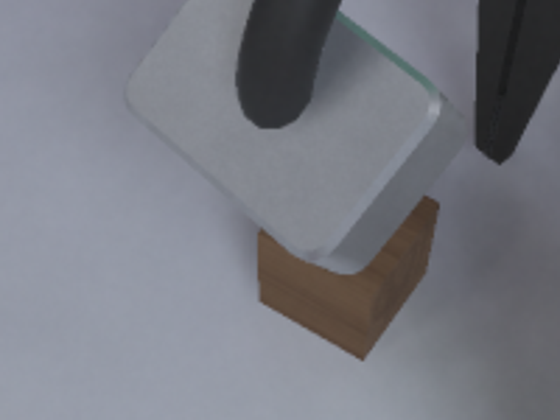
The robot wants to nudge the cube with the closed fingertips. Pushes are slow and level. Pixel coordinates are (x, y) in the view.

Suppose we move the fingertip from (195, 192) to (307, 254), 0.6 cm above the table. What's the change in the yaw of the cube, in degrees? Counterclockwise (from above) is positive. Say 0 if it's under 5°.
0
